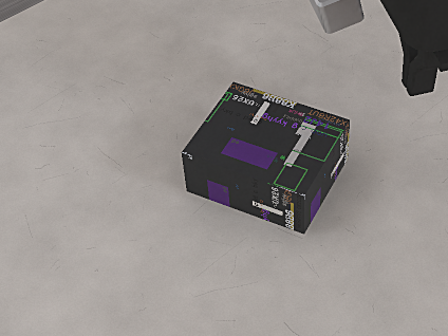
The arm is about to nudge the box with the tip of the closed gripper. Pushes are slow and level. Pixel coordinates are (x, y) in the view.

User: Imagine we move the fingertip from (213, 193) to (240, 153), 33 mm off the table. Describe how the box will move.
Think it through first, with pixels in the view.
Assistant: In the view, it goes mostly up.
The center of mass is at (267, 155). Projected to the push's height, it's at (267, 141).
The push's line passes left of the center of mass.
Pushing up, left of the center of mass, turns it clockwise.
Answer: It slides, and turns clockwise by about 15° (seen from above).
